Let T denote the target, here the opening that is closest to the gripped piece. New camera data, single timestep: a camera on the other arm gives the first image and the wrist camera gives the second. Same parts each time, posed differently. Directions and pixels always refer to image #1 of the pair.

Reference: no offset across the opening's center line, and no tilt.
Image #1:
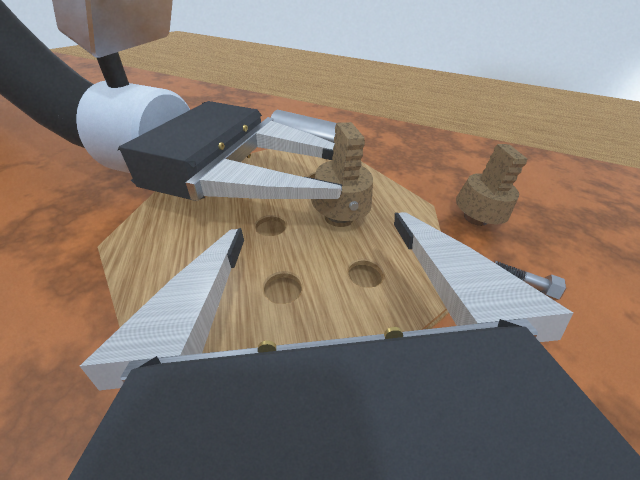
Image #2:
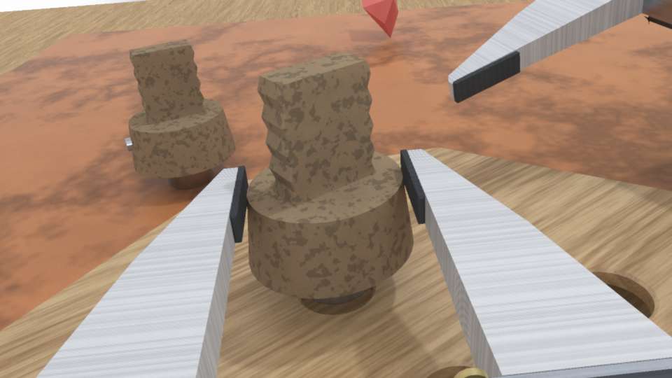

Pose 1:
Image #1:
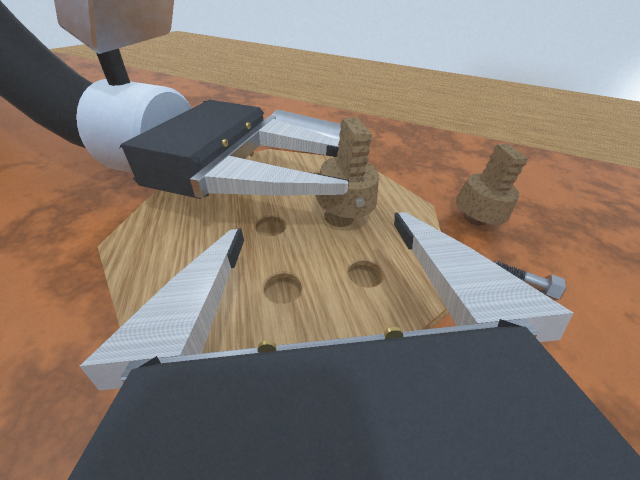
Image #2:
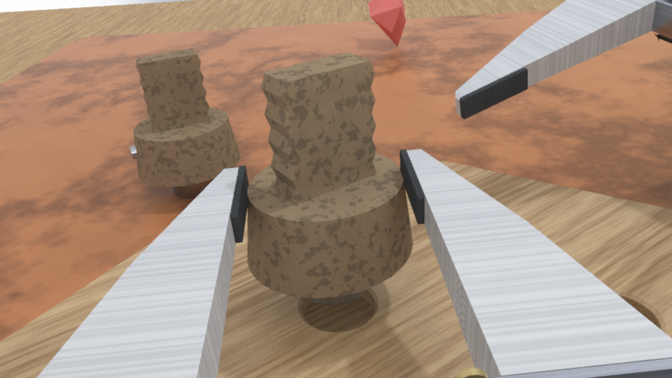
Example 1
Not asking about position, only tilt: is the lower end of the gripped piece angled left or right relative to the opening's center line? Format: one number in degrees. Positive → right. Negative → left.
0

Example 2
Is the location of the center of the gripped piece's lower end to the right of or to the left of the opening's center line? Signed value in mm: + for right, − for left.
+3.2
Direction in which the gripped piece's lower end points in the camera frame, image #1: [-0.07, 0.73, 0.69]

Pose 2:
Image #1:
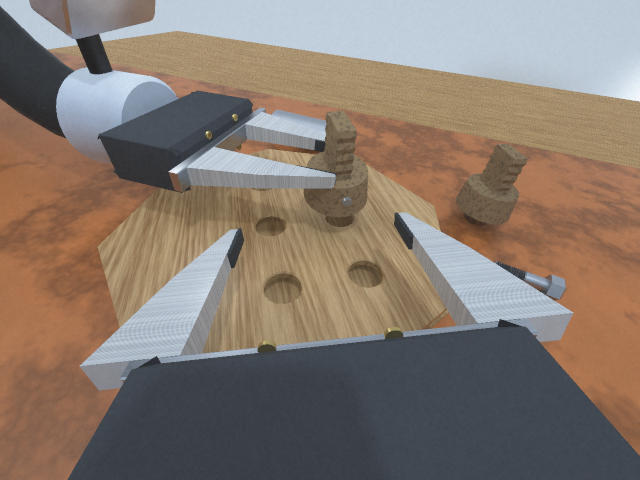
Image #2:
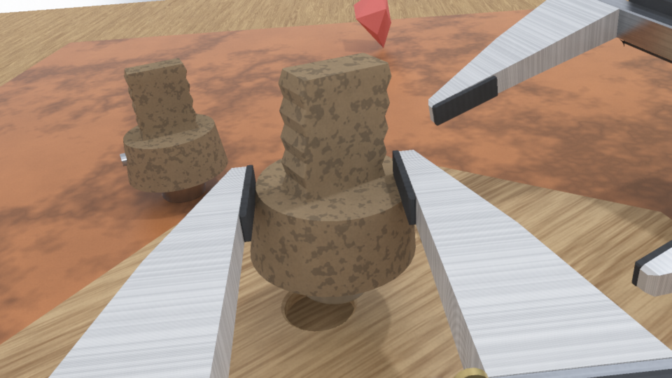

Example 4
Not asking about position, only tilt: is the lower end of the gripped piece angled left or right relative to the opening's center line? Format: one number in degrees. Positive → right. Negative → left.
+1

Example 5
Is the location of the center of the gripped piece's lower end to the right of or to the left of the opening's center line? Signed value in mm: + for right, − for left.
-4.7
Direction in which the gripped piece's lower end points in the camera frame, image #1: [-0.03, 0.68, 0.74]

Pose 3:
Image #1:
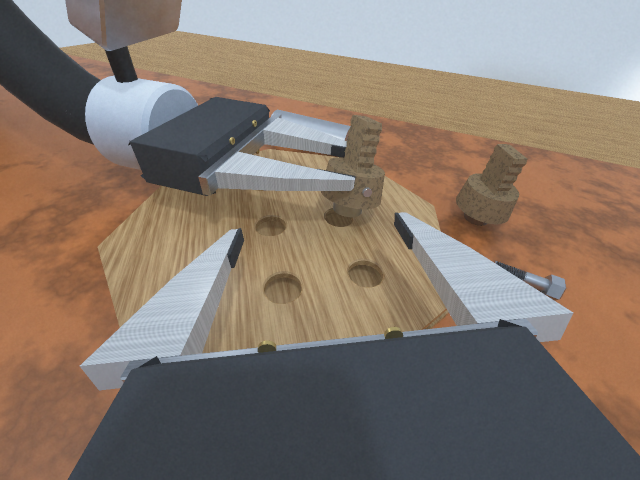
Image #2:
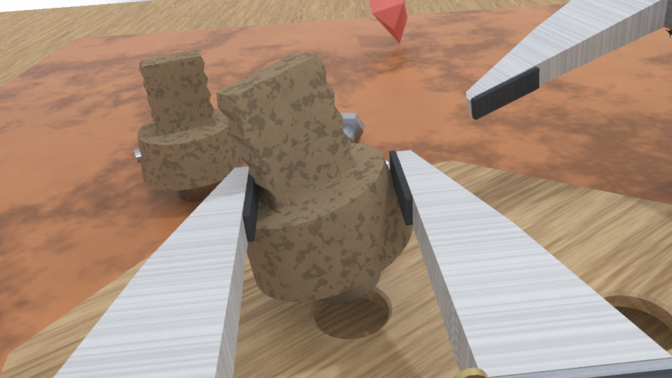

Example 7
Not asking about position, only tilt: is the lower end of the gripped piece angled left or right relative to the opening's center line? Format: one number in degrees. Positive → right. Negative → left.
-4

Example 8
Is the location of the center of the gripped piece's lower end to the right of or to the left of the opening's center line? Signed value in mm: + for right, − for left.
+5.4
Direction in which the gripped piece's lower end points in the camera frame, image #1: [-0.16, 0.85, 0.50]

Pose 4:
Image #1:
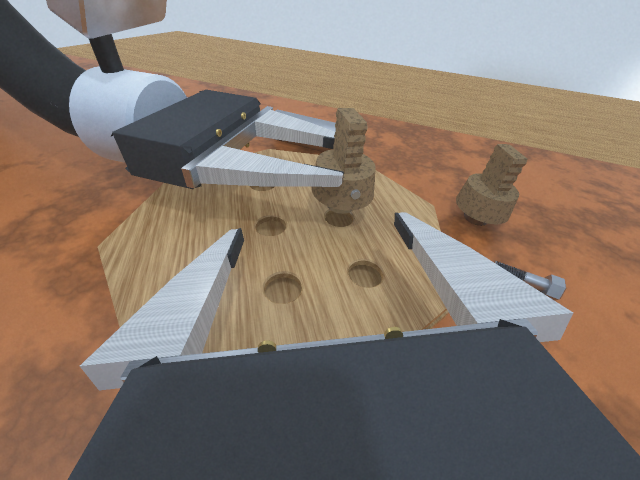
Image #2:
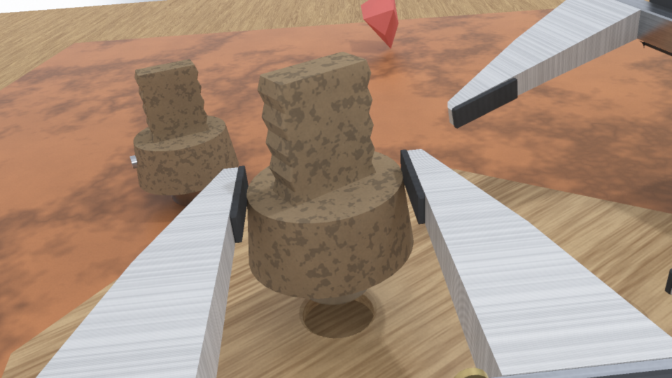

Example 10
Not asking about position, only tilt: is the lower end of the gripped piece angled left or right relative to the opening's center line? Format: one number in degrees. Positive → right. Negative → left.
0

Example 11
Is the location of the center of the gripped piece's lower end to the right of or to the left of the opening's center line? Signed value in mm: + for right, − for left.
0.0
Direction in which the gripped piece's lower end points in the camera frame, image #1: [-0.06, 0.74, 0.67]

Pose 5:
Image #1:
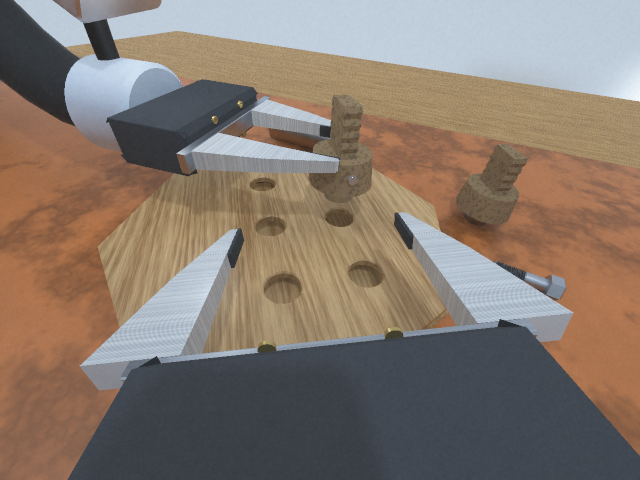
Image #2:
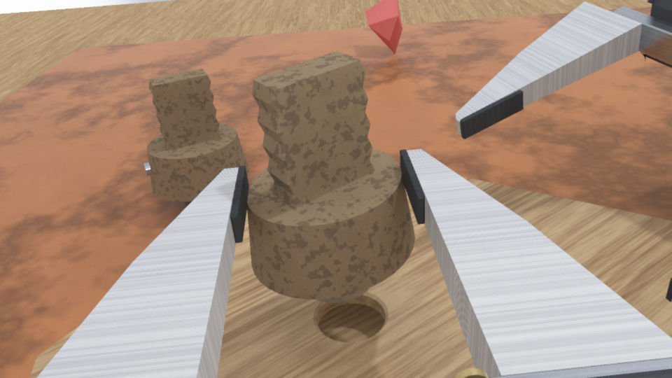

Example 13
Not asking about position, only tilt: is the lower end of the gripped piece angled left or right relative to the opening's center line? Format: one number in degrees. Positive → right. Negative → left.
+1

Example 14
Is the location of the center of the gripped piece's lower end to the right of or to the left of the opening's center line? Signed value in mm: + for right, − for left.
-2.6
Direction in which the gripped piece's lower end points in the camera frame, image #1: [-0.05, 0.77, 0.64]
